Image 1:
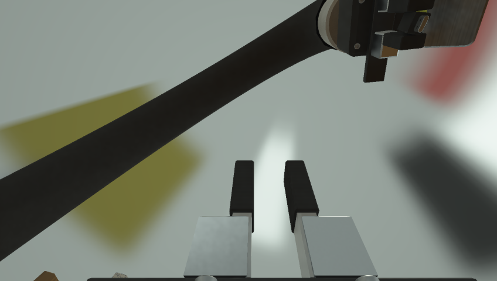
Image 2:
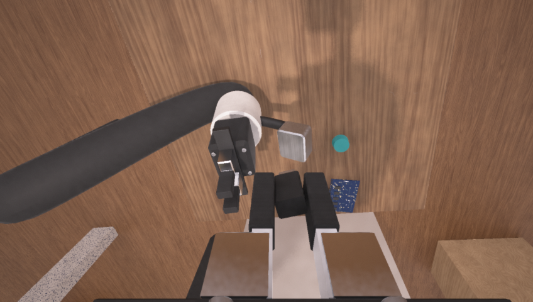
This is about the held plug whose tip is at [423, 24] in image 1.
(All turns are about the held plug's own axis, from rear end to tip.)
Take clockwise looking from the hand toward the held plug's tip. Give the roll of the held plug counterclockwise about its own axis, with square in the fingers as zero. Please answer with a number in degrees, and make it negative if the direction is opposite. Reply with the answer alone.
+14.6

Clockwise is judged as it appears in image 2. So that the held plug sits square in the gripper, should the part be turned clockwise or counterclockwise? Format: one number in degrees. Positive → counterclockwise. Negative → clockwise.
-14.6

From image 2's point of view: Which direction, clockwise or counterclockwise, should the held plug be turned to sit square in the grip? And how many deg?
14.6° clockwise

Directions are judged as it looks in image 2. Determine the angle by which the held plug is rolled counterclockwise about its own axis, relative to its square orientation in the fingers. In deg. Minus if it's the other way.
+14.6
